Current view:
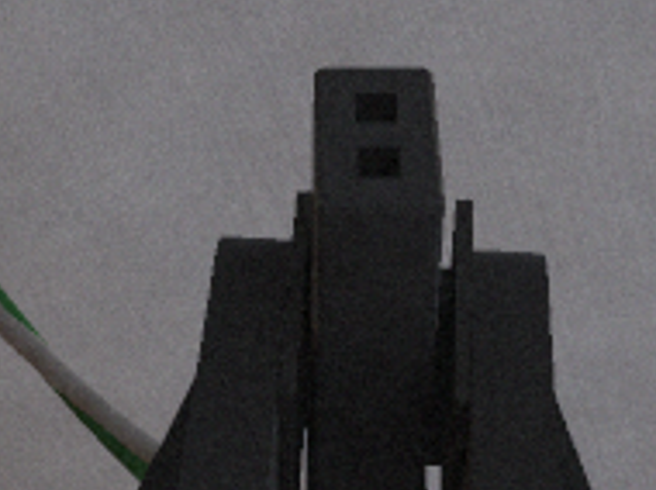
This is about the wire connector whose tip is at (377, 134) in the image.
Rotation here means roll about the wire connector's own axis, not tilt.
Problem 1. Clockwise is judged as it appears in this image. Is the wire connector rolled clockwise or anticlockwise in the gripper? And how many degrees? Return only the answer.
5° anticlockwise
